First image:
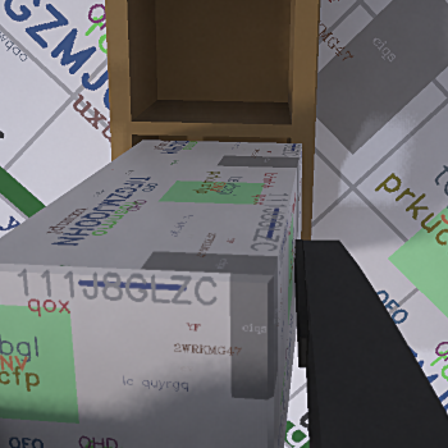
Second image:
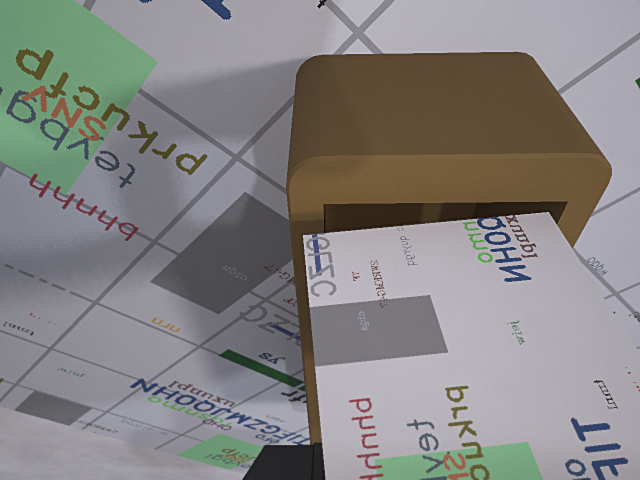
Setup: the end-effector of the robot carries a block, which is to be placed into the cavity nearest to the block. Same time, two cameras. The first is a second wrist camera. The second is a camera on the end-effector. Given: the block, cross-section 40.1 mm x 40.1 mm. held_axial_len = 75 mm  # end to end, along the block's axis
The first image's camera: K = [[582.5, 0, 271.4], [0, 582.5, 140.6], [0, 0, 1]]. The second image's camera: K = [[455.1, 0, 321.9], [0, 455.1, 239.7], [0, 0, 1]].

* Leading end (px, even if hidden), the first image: (223, 217)
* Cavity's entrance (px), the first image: (211, 211)
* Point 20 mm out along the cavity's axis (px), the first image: (202, 241)
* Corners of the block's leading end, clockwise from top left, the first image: (146, 142), (299, 145), (297, 289), (153, 283)
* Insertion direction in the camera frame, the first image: [0.00, -0.23, 0.97]
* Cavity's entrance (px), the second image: (427, 279)
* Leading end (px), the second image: (412, 294)
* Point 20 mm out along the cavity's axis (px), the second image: (445, 372)
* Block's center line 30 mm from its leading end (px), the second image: (459, 456)
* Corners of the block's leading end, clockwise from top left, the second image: (307, 234), (540, 212), (487, 337), (318, 355)
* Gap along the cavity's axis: 3.7 mm
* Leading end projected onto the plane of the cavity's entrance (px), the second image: (410, 279)
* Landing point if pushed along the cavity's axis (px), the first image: (224, 212)

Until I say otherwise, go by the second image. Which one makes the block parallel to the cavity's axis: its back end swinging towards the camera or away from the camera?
Towards

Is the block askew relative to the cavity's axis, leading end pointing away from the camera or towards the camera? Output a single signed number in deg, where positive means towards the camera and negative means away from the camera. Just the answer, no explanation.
2

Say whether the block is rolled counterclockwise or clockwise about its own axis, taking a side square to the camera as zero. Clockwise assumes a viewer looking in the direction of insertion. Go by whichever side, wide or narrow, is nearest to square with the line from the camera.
Clockwise

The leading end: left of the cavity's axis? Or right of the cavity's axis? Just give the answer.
Left

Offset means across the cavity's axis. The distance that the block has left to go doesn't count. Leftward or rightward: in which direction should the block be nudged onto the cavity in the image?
Rightward

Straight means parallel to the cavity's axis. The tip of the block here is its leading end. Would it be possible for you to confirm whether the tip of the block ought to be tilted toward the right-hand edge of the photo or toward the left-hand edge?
It ought to be tilted toward the right-hand edge.

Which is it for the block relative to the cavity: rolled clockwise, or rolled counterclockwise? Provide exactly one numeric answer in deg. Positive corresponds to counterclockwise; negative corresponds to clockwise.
1
